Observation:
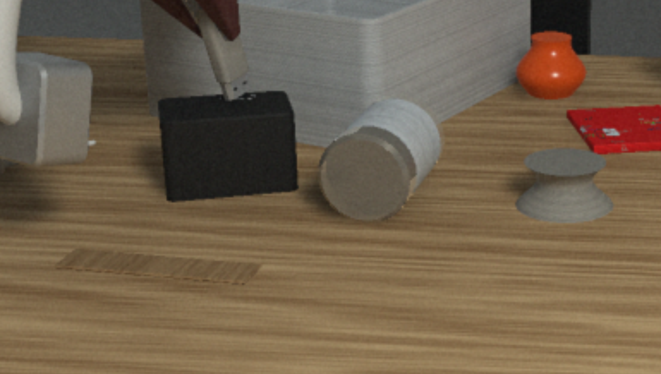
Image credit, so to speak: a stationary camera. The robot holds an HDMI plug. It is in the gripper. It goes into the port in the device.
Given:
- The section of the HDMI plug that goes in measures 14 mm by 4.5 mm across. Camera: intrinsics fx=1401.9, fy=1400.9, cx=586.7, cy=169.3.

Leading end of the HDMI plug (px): [239, 94]
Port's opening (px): [238, 97]
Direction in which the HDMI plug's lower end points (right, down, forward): [0.16, 0.87, 0.47]
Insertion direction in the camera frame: [-0.02, 0.94, 0.34]
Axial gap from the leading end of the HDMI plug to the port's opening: 3.5 mm
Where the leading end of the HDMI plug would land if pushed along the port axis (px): [239, 101]
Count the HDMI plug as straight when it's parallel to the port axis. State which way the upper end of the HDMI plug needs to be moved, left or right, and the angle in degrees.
Right, 12 degrees
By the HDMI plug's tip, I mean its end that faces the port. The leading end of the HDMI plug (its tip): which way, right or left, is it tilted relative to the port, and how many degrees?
Right, 12°
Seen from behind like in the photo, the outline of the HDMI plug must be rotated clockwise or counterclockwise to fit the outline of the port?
clockwise
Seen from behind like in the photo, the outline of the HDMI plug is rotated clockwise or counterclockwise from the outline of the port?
counterclockwise
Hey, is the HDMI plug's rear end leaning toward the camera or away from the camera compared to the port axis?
Toward
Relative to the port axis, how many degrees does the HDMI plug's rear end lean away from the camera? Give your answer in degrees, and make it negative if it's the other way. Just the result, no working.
-6
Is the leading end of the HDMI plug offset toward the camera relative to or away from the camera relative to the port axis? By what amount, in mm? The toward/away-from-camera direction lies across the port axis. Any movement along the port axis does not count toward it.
Unclear from this view: probably between 9.0 mm toward and 3.0 mm away. A closer look or another angle would help.
